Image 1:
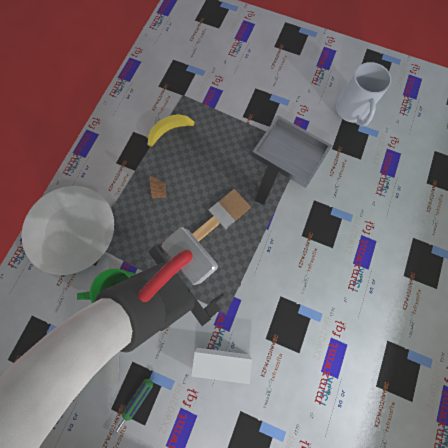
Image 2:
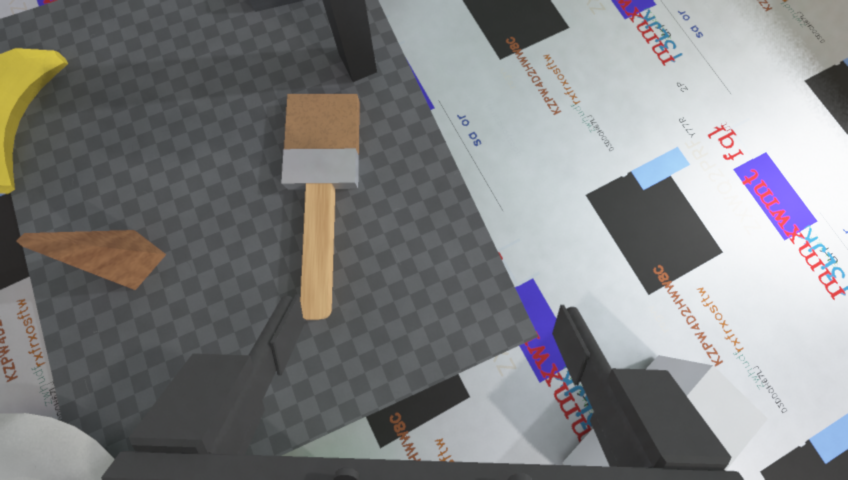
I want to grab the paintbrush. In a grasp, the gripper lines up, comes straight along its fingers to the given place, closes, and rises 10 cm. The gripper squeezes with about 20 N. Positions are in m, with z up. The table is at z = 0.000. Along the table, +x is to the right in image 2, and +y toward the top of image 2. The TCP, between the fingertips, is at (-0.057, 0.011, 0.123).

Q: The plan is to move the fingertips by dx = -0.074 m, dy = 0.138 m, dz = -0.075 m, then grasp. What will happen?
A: The fingers miss it, and close on air.

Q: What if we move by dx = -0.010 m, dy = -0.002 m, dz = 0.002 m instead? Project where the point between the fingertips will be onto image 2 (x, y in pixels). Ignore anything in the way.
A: (402, 318)

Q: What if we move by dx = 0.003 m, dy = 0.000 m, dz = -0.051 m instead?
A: (431, 312)

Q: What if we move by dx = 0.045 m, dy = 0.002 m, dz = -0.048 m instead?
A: (515, 308)

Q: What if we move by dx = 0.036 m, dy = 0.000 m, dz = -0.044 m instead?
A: (501, 312)

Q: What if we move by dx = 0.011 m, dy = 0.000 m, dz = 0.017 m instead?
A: (466, 314)

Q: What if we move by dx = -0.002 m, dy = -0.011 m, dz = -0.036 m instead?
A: (422, 338)

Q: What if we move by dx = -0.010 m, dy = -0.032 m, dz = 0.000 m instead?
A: (402, 410)
